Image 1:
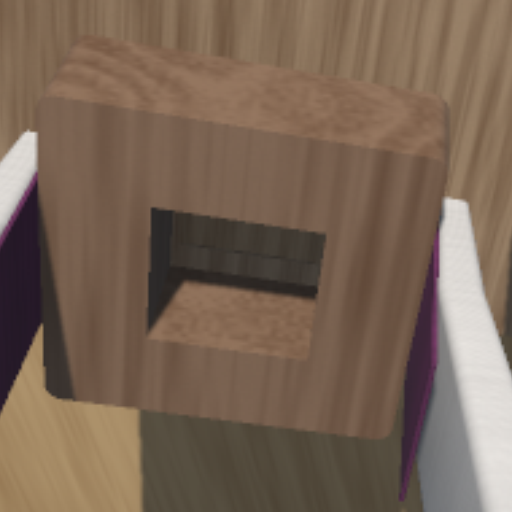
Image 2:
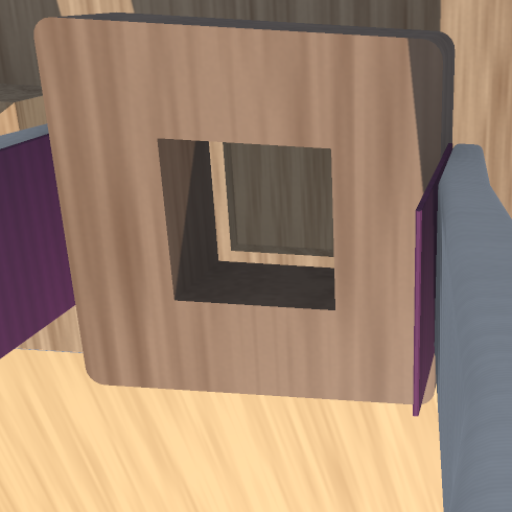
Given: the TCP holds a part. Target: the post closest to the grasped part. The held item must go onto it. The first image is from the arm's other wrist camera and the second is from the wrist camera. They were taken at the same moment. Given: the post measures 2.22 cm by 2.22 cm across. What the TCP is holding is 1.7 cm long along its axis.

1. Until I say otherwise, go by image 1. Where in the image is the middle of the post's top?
(253, 204)

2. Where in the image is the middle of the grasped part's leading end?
(251, 216)

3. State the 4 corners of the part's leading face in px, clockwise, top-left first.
(72, 30), (451, 95), (394, 365), (75, 322)

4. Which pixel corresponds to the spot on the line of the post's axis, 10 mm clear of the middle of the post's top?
(244, 243)

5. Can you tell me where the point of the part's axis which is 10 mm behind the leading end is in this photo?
(241, 256)

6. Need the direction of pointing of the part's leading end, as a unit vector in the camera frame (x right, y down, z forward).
[-0.03, -0.60, 0.80]

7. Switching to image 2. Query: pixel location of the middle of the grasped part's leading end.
(285, 195)

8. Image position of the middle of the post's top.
(291, 192)

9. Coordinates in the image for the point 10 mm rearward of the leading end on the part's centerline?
(265, 213)

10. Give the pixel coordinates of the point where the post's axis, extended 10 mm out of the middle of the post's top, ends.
(272, 208)

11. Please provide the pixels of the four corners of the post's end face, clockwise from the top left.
(229, 130), (347, 137), (349, 250), (238, 243)

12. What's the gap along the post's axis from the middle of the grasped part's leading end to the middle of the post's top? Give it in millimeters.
3 mm

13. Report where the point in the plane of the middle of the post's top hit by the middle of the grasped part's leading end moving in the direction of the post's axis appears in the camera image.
(291, 191)

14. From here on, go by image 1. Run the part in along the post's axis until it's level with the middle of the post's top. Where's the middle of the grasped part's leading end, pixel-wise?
(253, 205)

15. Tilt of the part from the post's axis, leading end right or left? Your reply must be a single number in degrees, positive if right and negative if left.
0

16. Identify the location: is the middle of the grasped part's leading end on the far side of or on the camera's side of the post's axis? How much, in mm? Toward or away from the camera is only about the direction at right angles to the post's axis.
0 mm

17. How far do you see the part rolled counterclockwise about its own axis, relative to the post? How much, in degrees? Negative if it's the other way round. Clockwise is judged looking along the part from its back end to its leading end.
0
